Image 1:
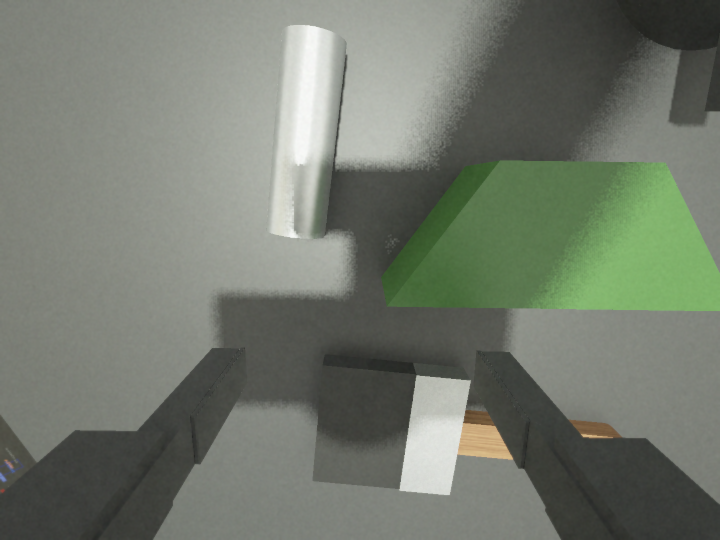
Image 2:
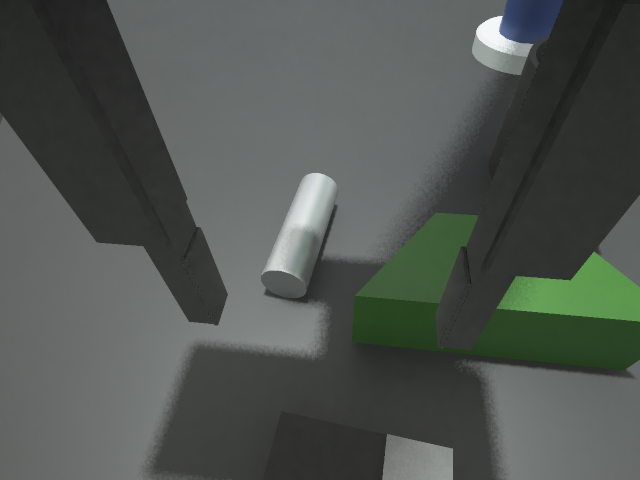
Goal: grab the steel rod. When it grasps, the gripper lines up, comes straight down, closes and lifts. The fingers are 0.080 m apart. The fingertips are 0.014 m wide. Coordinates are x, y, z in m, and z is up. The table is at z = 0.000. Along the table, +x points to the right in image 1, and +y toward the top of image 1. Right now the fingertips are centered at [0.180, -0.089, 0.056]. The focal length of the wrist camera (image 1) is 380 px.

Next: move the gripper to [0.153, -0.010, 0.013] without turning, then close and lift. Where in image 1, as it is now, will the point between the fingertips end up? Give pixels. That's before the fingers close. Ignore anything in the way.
[295, 141]

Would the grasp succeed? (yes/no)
yes
